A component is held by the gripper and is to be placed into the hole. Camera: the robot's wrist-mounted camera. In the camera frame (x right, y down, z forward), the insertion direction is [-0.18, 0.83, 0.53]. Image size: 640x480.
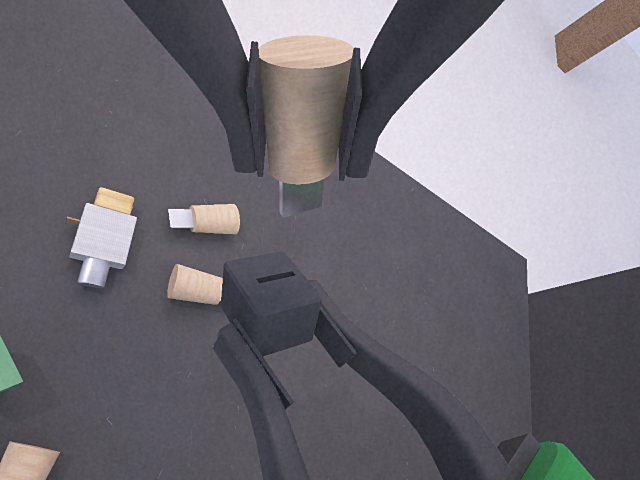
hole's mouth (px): (276, 277)
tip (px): (300, 210)
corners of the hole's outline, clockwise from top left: (255, 278), (292, 271), (295, 275), (259, 283)
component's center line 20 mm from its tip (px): (303, 156)
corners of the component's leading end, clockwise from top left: (280, 213), (317, 203), (320, 206), (283, 217)
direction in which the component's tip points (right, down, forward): [-0.06, 0.70, 0.72]
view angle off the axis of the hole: 53°
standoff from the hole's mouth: 27 mm
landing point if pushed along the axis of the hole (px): (288, 277)
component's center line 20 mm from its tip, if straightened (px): (311, 149)

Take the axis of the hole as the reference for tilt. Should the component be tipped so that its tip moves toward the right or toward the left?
Its tip should move toward the left.

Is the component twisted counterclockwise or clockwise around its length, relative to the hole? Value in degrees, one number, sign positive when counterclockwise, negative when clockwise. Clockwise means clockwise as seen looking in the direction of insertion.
-3

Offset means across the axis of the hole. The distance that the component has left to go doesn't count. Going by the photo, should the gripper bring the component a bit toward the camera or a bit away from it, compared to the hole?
A bit toward the camera, 1 mm.

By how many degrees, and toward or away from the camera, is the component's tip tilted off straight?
13 degrees, away from the camera.

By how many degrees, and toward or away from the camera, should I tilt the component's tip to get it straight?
13 degrees, toward the camera.

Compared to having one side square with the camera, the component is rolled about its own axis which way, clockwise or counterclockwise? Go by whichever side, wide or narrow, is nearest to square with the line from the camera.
counterclockwise

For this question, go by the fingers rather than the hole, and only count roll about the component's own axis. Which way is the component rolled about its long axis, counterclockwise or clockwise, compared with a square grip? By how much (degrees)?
27° counterclockwise
